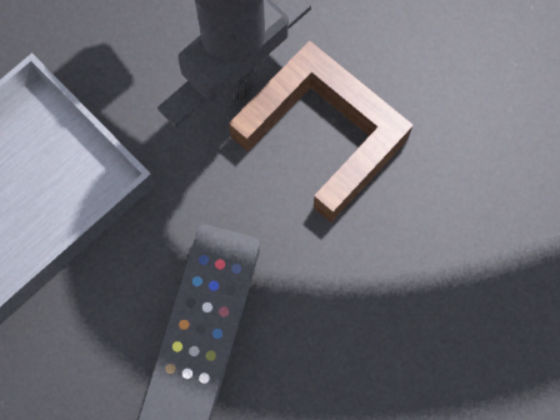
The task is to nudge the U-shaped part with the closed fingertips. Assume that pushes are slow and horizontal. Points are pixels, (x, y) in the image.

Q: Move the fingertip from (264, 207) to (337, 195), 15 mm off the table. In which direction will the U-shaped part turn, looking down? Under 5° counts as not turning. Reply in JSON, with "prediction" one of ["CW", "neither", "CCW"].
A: {"prediction": "CCW"}
